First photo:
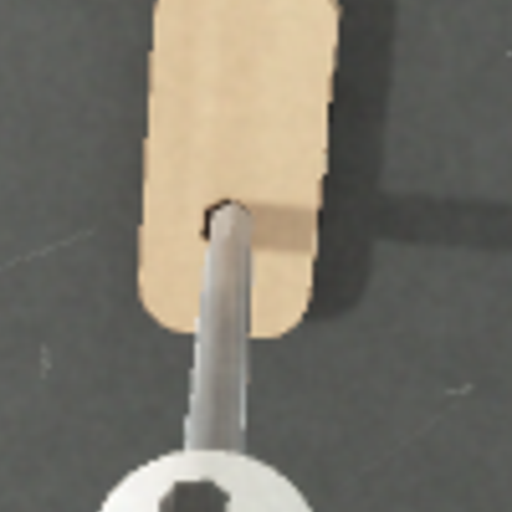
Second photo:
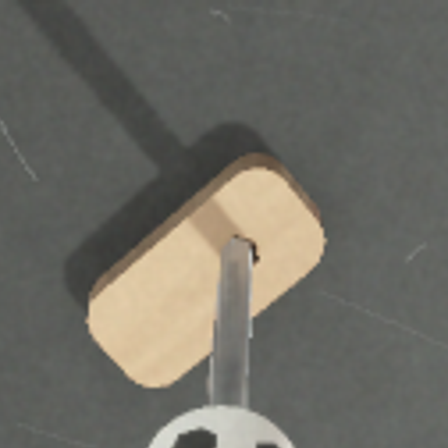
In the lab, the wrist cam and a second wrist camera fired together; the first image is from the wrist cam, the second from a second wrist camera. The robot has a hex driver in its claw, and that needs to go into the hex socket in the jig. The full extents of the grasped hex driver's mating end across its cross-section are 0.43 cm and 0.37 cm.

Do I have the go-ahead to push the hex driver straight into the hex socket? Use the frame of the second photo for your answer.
No. Swing the hex driver's back end 3° away from the camera, pivoting on its tip. Then slide it straight in.
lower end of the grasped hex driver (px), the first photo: [231, 225]
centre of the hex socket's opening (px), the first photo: [226, 225]
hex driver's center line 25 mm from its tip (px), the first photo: [224, 320]
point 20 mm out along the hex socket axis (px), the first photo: [205, 298]
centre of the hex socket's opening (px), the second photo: [240, 254]
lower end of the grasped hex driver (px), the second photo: [237, 252]
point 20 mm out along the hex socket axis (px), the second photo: [243, 314]
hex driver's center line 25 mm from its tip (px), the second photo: [232, 318]
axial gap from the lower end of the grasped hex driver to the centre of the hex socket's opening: 0.3 mm
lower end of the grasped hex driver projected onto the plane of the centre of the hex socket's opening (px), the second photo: [237, 252]
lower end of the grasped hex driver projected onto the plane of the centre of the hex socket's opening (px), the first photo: [231, 224]
